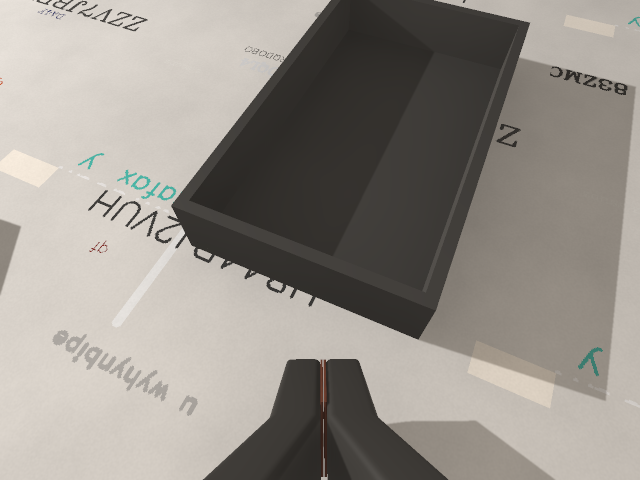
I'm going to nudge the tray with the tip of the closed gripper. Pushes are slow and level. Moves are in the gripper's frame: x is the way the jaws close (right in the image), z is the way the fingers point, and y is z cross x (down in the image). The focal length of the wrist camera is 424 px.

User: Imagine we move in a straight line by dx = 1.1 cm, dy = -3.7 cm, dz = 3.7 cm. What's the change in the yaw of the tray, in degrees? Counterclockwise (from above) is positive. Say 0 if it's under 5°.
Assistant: 0

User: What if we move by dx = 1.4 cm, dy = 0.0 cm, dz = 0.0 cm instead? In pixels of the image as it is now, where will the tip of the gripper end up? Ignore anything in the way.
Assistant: (375, 393)

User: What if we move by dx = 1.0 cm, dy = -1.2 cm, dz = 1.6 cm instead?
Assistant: (356, 327)

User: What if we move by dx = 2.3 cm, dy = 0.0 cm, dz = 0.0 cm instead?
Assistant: (407, 392)
